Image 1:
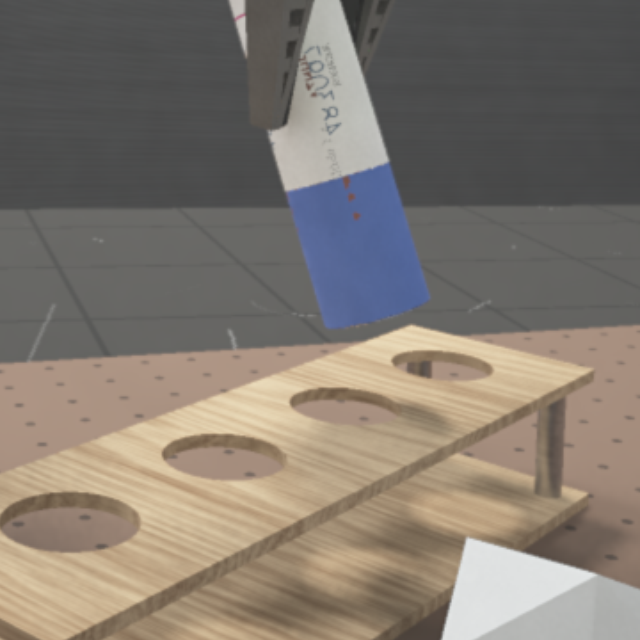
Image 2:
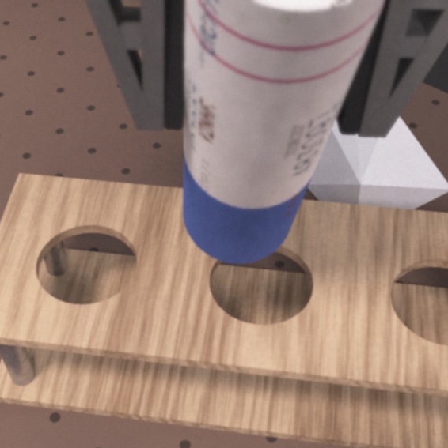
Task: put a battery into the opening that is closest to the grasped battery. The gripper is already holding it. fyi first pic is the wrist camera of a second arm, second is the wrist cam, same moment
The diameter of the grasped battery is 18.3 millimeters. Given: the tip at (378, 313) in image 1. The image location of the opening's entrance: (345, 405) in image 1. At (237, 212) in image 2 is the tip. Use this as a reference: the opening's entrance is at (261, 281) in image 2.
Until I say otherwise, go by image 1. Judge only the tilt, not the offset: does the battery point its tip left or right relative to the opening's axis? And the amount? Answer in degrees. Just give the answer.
19° right

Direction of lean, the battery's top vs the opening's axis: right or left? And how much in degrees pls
19° left

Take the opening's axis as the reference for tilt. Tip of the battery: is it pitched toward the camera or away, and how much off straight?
Toward, 7°

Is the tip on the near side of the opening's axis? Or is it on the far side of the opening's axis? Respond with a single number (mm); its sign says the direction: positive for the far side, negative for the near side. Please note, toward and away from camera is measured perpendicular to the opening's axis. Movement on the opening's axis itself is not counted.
3

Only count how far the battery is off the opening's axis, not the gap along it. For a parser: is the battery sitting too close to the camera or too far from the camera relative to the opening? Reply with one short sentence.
It is too far from the camera.
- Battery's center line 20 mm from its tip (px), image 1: (343, 198)
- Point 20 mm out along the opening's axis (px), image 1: (350, 286)
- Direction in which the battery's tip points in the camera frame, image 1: [0.27, 0.95, -0.13]
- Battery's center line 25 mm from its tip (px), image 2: (252, 141)
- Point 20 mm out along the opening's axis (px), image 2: (268, 205)
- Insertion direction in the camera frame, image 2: [0.03, 0.58, 0.82]
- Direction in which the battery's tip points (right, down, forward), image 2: [0.00, 0.26, 0.97]
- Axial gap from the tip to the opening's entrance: 15 mm
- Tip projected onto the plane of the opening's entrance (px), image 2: (234, 267)
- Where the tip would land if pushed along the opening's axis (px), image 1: (374, 402)

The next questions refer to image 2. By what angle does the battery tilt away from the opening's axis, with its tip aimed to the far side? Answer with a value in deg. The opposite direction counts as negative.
20

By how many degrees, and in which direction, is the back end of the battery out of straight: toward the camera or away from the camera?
20°, toward the camera
